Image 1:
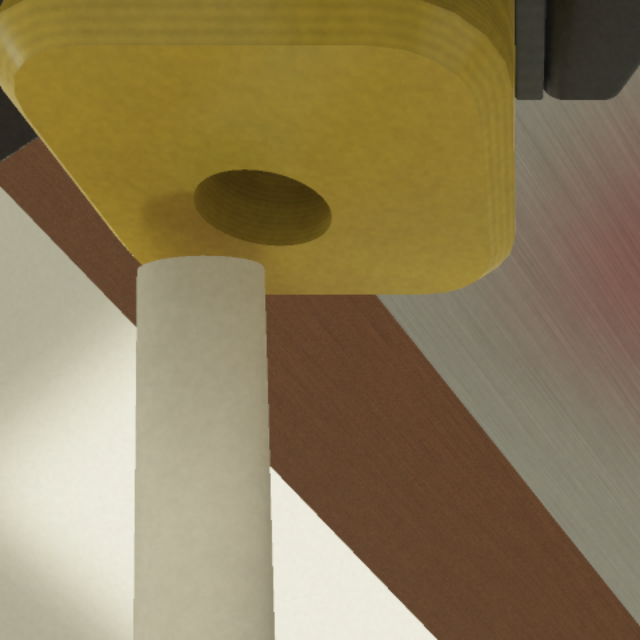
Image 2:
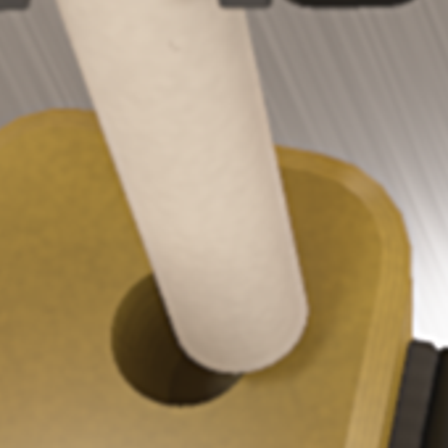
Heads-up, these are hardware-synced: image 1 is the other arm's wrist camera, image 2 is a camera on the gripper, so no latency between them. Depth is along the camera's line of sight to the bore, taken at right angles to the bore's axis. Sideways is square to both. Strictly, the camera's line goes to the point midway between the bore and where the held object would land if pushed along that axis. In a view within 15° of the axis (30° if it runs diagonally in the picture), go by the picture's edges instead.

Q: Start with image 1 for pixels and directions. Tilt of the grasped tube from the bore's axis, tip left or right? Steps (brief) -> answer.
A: Tip at (202, 270)
20 mm back along its center line: (205, 575)
If it were straight, that would be at (129, 574)
The difference has a component of 75.4 px right
At about 17.67 px/mm, that's 75.4 / 17.67 = 4.3 mm
Its rear end leans asin(4.3 / 20) = 12° that way, so its tip points left
Final answer: Left
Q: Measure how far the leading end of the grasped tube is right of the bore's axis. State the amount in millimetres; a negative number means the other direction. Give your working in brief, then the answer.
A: Tip at (202, 270), bore at (263, 210)
Gap along the axis ≈ 4.2 mm
Pushed straight in, it lands at (214, 221)
Its miss has a component of 46.1 px left
Scale that way ≈ 14.75 px/mm
Offset = 46.1 / 14.75 = 3.1 mm
Final answer: -3.1
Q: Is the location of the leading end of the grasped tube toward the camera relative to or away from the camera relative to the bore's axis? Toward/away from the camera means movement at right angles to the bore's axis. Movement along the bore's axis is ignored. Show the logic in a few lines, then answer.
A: Image 1: tip at (202, 270), bore at (263, 210)
Image 2: tip at (240, 313), bore at (183, 335)
Let g be the gap along the axis, d the offset away from image 1's camera, and s the offset to the right in image 1
s ≈ -3.1 mm
In image 1 it looks 5.0 mm out along the axis: 0.84 g + 0.54 d + 0.02 s = 5.0
In image 2 it looks 3.6 mm across the axis (right is positive): 0.95 d - 0.31 s = 3.6
Solving: g = 4.2 mm, d = 2.8 mm
Final answer: Away
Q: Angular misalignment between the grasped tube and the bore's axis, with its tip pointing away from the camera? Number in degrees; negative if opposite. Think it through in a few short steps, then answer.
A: If it were straight, the grasped tube would be seen about 62° from end-on
It's seen about 76° from end-on
Its rear end leans 76 - 62 = 14° away from the camera, so its tip points toward the camera
Final answer: -14
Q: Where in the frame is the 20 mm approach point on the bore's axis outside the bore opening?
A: (206, 493)
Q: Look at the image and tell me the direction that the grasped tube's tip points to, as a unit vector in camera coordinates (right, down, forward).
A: [-0.11, -0.96, 0.25]
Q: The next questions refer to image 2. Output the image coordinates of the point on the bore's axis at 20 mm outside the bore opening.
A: (130, 266)
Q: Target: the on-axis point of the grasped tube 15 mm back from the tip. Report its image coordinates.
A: (202, 178)
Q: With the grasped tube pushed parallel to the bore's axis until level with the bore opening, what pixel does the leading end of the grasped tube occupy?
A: (247, 326)
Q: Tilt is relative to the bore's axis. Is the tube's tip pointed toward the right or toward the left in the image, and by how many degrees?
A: Toward the right, 3°
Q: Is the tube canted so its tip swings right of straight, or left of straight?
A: Right
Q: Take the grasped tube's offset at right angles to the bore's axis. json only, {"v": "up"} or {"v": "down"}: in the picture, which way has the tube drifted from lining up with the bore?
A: {"v": "up"}
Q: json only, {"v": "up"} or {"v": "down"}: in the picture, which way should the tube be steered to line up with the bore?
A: {"v": "down"}
